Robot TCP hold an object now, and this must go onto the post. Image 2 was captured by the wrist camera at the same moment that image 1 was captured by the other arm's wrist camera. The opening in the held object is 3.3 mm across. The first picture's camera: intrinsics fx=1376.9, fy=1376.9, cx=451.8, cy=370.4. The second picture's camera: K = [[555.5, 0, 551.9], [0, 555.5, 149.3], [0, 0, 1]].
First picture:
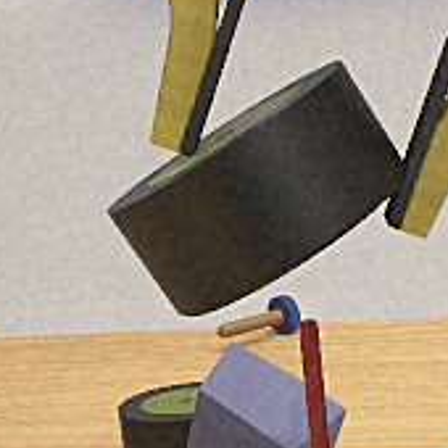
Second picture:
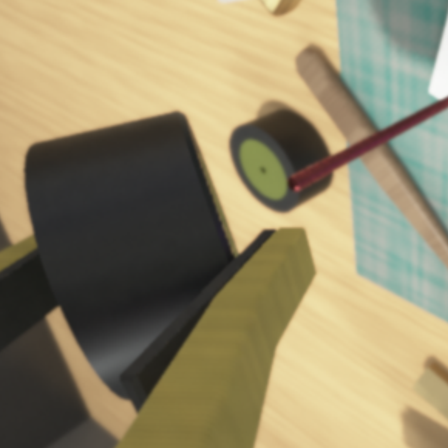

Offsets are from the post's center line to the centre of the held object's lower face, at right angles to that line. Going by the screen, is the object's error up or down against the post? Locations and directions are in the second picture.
The error is down on the screen.
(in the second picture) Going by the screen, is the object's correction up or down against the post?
The correction is up on the screen.
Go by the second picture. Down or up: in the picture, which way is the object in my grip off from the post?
down
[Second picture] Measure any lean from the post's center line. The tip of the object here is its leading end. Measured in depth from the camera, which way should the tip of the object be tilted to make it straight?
Away from the camera
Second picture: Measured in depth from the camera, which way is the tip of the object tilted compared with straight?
Toward the camera
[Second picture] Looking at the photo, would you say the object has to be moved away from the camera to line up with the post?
No
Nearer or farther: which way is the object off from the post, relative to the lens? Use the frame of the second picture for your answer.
Farther
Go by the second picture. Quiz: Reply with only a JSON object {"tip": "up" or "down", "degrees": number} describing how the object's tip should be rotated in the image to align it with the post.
{"tip": "up", "degrees": 12}
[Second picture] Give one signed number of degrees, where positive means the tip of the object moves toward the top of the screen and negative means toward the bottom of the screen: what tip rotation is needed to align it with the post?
12
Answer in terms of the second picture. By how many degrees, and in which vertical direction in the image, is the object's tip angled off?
12° down
